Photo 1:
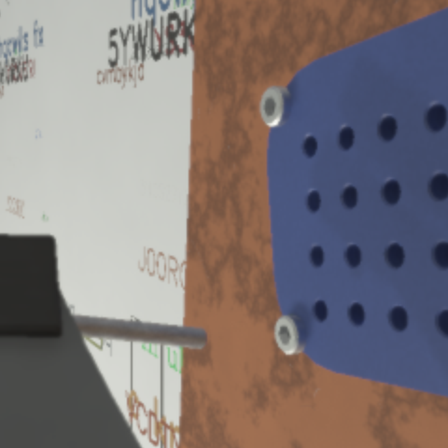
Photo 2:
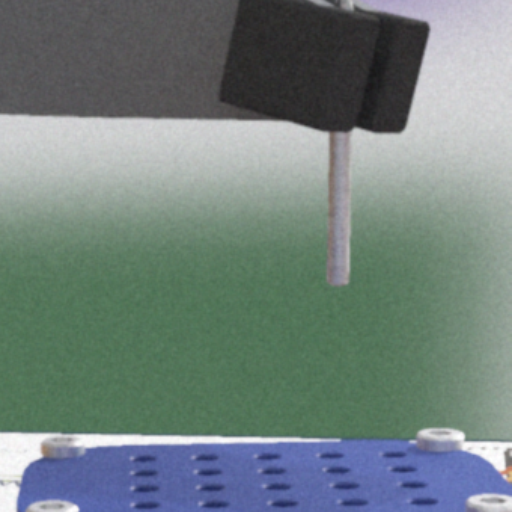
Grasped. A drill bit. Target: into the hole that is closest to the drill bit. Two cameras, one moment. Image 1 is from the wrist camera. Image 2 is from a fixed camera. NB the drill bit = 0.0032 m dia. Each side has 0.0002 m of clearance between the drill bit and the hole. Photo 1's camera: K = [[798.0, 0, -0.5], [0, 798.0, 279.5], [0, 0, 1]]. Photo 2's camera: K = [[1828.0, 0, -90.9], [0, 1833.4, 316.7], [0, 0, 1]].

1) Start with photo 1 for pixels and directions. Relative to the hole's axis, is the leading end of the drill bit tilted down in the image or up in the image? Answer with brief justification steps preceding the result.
Leading end at (203, 338)
10 mm back along its center line: (142, 332)
If it were straight, that would be at (142, 345)
The difference has a component of 13.1 px up in the image
At about 6.7 px/mm, that's 13.1 / 6.7 = 2.0 mm
Its tail end leans asin(2.0 / 10) = 12° that way, so its leading end points down in the image
Answer: Down
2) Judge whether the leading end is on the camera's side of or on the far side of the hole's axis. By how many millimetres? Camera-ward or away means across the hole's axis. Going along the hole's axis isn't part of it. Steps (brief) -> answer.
Photo 1: leading end at (203, 338), hole at (355, 313)
Photo 2: leading end at (337, 283), hole at (330, 455)
Let g be the gap along the axis, d the offset away from photo 1's camera, and s the offset downward in photo 1
s ≈ 1.1 mm
In photo 1 it looks 21.7 mm out along the axis: 0.8 g + 0.6 d = 21.7
In photo 2 it looks 1.4 mm across the axis (right is positive): 0.97 d - 0.25 s = 1.4
Solving: g = 25.8 mm, d = 1.7 mm
Answer: 1.7 mm to the far side
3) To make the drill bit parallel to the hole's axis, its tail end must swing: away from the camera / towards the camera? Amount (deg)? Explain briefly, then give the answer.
Leading end at (203, 338)
10 mm back along its center line: (142, 332)
If it were straight, that would be at (142, 345)
The difference has a component of 0.6 px towards the camera
At about 2.62 px/mm, that's 0.6 / 2.62 = 0.2 mm
Its tail end leans asin(0.2 / 10) = 1° that way, so its leading end points away from the camera
Answer: 1 degree away
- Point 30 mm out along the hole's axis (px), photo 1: (181, 333)
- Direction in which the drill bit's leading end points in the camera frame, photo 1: [0.97, 0.11, 0.23]
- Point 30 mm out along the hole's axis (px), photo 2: (328, 256)
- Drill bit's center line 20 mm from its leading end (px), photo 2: (340, 152)
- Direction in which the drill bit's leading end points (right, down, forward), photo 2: [0.06, 0.94, 0.34]
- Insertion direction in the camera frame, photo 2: [0.04, 0.99, 0.15]
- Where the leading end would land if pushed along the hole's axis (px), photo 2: (339, 453)
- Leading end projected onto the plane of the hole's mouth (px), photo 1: (350, 321)
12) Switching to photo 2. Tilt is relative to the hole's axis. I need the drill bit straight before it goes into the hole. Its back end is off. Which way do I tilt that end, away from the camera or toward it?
Away from the camera.
